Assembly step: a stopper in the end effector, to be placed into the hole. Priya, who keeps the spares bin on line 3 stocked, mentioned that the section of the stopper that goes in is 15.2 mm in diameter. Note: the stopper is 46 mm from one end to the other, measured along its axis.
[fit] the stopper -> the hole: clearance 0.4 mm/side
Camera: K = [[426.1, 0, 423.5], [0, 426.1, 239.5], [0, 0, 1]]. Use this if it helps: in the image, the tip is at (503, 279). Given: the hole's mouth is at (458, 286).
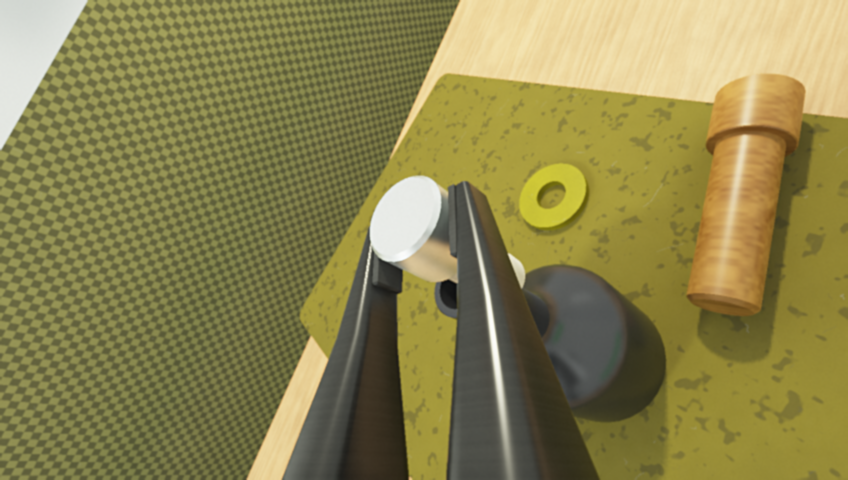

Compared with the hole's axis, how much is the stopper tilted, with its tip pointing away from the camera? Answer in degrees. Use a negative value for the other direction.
1
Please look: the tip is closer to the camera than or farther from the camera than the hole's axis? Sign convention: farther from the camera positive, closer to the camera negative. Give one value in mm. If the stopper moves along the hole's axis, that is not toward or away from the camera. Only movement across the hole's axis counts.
-17.7
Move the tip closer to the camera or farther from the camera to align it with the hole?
Farther
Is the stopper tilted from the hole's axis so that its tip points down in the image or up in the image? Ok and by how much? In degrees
Down, 1°
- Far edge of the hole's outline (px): (443, 277)
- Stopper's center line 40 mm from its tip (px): (417, 226)
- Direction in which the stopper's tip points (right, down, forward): [0.63, 0.37, 0.68]
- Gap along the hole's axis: 3.9 mm
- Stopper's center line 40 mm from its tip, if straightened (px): (415, 227)
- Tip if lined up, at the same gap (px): (451, 282)
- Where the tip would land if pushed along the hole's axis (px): (509, 283)
